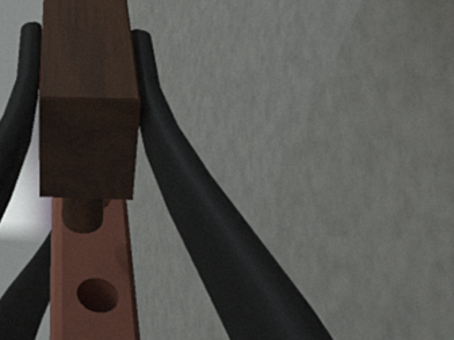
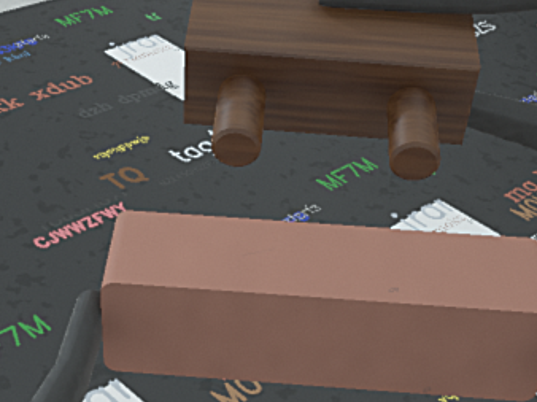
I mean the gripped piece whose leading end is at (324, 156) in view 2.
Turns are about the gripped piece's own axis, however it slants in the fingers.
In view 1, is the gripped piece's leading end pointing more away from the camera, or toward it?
away

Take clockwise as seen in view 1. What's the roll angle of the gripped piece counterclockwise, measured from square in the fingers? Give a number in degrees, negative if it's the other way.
0
